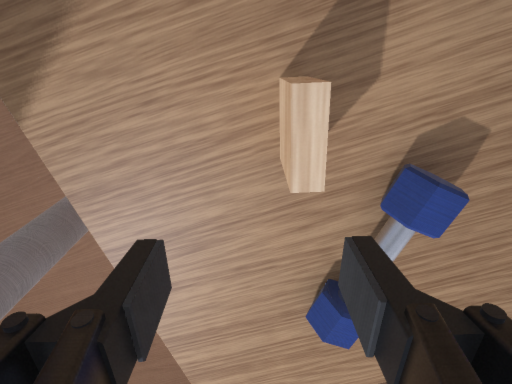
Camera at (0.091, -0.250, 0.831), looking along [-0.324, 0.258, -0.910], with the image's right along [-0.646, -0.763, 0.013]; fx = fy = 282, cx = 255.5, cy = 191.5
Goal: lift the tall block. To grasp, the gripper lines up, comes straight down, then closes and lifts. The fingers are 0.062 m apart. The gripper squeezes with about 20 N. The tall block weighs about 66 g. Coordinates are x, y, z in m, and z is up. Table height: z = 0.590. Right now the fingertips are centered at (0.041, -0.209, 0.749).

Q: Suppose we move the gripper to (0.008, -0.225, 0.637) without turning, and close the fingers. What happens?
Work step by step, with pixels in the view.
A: Open fingertips: (257, 181) and (340, 180)
Their height above the table: 0.047 m
Way in: clear.
The fingers overlap it by 0.029 m from their tips.
Width at the pads: 0.021 m
Once gripped, the pads press on it head-on.
Weight: about 66 g
Center of mass: (299, 128), 0.032 m horizontally from the middle of where it's gripped
The pads can hold that.
Answer: It's held firmly, and lifts cleanly.

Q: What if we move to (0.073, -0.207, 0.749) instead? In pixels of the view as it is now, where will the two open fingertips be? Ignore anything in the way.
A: (91, 208) and (282, 205)

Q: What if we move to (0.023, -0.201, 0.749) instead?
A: (189, 303) and (349, 300)

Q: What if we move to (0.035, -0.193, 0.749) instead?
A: (152, 296) and (314, 293)
